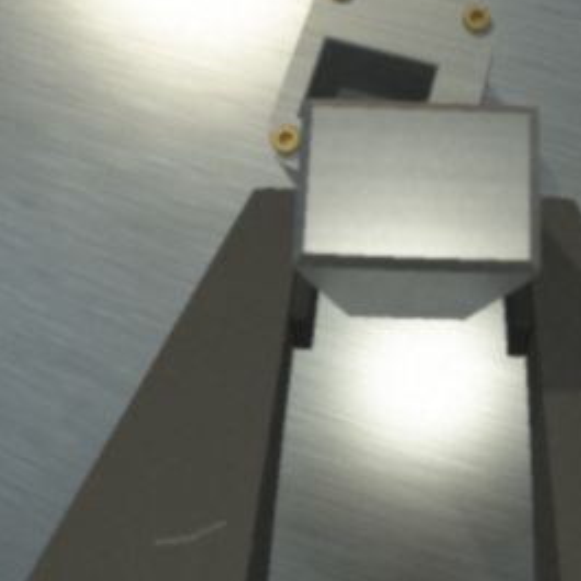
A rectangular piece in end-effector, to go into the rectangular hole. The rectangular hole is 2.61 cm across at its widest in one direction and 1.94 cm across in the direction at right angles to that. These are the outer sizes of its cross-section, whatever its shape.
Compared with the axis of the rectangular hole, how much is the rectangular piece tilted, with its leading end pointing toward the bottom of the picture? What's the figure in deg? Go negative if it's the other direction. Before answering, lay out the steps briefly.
Leading end at [407, 279]
50 mm back along its center line: [412, 243]
If it were straight, that would be at [399, 234]
The difference has a component of 8.6 px toward the bottom of the picture
At about 7.01 px/mm, that's 8.6 / 7.01 = 1.2 mm
Its tail end leans asin(1.2 / 50) = 1° that way, so its leading end points toward the top of the picture
So: -1

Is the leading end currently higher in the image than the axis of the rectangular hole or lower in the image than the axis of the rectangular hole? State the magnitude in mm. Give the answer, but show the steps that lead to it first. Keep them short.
Leading end at [407, 279], rectangular hole at [368, 90]
Gap along the axis ≈ 4.3 mm
Pushed straight in, it lands at [408, 281]
Its miss has a component of 192.4 px toward the bottom of the picture
Scale that way ≈ 4.56 px/mm
Offset = 192.4 / 4.56 = 42.2 mm
So: Lower, 42.2 mm

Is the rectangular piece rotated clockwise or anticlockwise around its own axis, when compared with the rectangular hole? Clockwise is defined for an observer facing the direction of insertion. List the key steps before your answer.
Across its leading end, its midline runs from [357, 277] to [458, 280]
Matched to the rectangular hole, that would run from [359, 265] to [456, 293]
So it's rolled about 14° anticlockwise
So: Anticlockwise

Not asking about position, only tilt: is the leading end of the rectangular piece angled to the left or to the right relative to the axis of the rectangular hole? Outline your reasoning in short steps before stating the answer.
Leading end at [407, 279]
50 mm back along its center line: [412, 243]
If it were straight, that would be at [399, 234]
The difference has a component of 12.1 px to the right
At about 7.13 px/mm, that's 12.1 / 7.13 = 1.7 mm
Its tail end leans asin(1.7 / 50) = 2° that way, so its leading end points to the left
So: Left

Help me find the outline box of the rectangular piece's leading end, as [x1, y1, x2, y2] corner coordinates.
[355, 243, 459, 315]

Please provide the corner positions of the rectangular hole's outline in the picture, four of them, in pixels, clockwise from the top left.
[326, 38], [437, 65], [413, 146], [299, 116]

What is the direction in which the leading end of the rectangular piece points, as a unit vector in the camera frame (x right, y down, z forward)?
[0.02, 0.25, 0.97]
